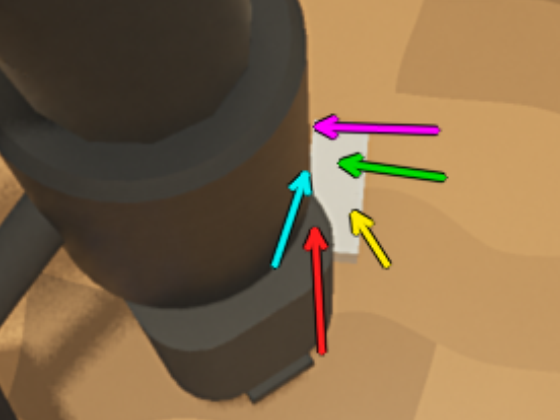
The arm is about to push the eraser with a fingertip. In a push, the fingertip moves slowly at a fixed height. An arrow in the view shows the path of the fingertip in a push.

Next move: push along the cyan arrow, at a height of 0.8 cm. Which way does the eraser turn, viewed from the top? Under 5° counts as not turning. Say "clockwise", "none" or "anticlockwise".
none
